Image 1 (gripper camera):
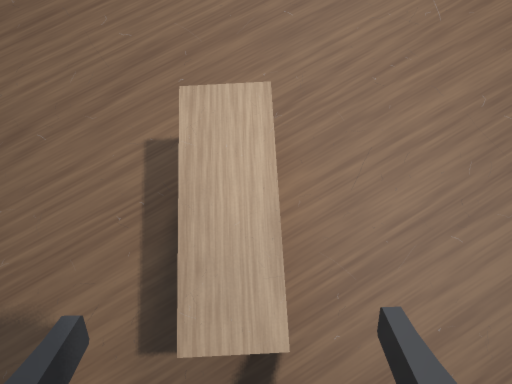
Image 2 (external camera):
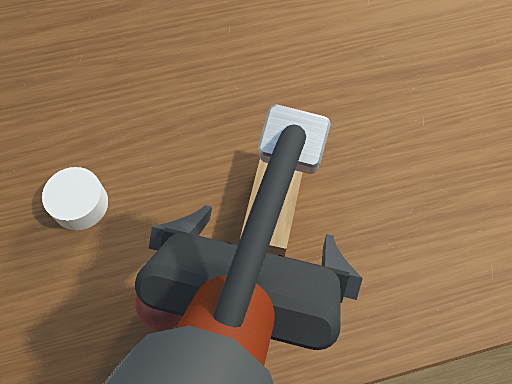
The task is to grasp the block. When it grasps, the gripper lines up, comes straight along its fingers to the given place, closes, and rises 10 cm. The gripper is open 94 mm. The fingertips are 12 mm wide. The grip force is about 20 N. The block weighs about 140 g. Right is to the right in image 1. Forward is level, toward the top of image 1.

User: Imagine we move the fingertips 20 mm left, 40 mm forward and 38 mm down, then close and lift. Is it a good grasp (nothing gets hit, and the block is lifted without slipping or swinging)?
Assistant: Yes.
